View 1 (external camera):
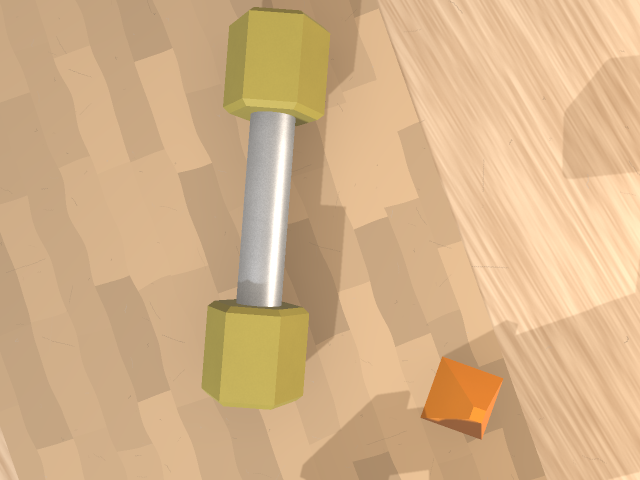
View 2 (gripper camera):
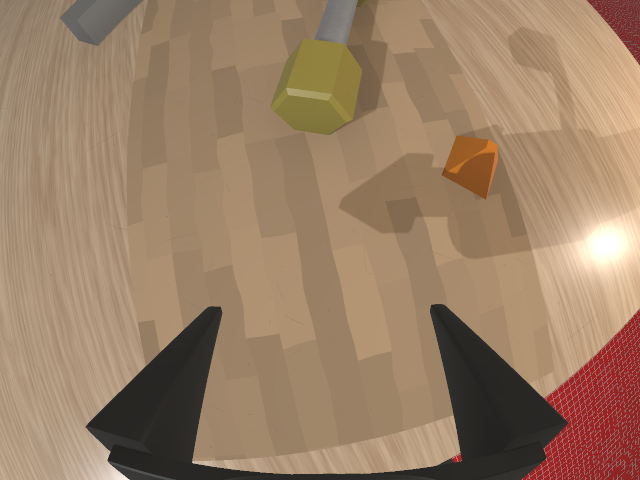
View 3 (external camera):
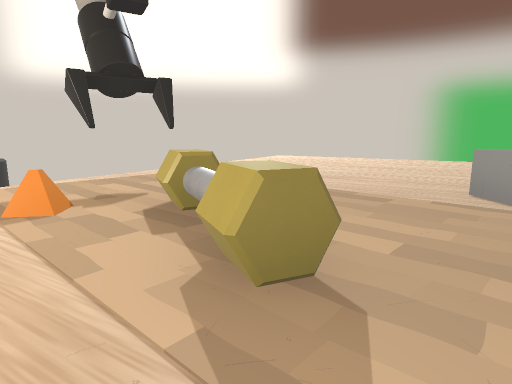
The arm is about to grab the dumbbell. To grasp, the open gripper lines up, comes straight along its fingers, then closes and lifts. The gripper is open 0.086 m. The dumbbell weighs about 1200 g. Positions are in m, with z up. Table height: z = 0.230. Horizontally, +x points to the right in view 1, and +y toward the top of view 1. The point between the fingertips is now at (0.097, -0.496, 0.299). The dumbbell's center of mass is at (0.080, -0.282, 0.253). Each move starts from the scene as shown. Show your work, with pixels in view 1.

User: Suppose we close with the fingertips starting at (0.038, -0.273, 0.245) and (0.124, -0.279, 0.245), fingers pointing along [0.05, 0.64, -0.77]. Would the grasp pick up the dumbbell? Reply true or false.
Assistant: Open fingertips: (191, 195) and (348, 206)
Their height above the table: 0.015 m
Way in: clear.
The fingers overlap it by 0.028 m from their tips.
Width at the pads: 0.023 m
Once gripped, the pads press on it head-on.
Weight: about 1200 g
Center of mass: (266, 210)
The pads can hold that.
Answer: true

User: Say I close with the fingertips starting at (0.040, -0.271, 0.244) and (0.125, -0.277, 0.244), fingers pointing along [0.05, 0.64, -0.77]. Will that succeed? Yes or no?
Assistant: Open fingertips: (195, 191) and (351, 202)
Their height above the table: 0.014 m
Way in: clear.
The fingers overlap it by 0.030 m from their tips.
Width at the pads: 0.023 m
Once gripped, the pads press on it head-on.
Weight: about 1200 g
Center of mass: (266, 210)
The pads can hold that.
Answer: Yes

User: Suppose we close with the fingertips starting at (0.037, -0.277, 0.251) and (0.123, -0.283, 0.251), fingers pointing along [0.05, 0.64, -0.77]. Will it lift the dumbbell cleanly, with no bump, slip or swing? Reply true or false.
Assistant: Open fingertips: (187, 201) and (346, 213)
Their height above the table: 0.021 m
Way in: clear.
The fingers overlap it by 0.021 m from their tips.
Width at the pads: 0.023 m
Once gripped, the pads press on it head-on.
Weight: about 1200 g
Center of mass: (266, 210)
The pads can hold that.
Answer: true
